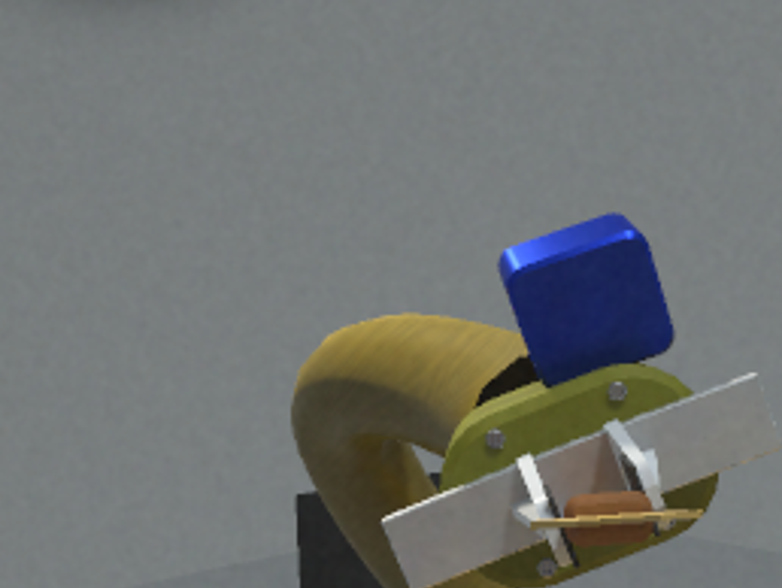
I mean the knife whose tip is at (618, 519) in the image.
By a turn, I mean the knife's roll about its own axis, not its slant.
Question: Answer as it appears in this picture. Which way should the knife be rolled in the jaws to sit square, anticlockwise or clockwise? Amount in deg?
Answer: 18 deg anticlockwise

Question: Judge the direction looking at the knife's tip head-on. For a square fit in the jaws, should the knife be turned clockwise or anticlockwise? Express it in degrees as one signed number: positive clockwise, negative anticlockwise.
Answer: -18

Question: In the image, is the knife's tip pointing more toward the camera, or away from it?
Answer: toward
